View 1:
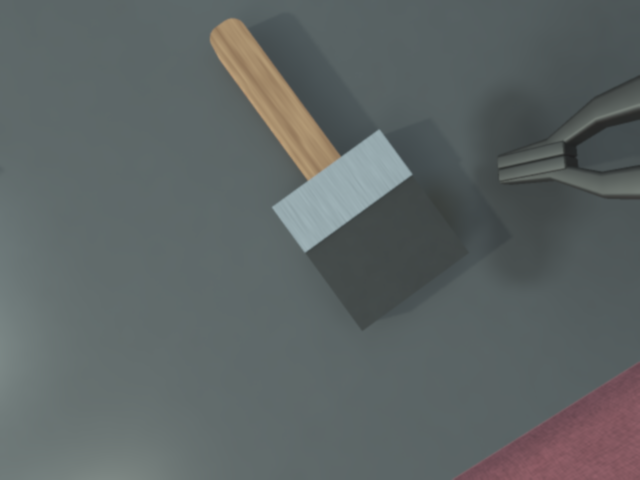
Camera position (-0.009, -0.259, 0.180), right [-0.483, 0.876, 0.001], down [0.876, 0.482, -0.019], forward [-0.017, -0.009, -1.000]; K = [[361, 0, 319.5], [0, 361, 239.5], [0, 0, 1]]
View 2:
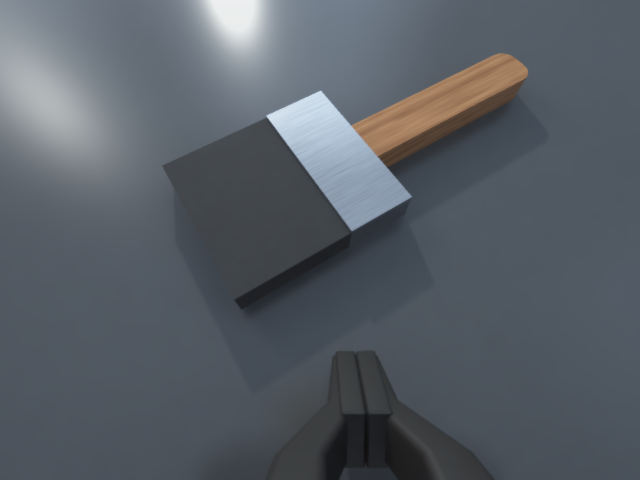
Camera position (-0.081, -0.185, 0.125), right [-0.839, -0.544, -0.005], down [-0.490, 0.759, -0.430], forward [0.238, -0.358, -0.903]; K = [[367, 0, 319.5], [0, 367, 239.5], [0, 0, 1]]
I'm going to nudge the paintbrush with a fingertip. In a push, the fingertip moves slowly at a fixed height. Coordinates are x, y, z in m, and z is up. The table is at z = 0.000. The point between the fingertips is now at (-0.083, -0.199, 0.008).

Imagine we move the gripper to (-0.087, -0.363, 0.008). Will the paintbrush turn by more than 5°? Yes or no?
No
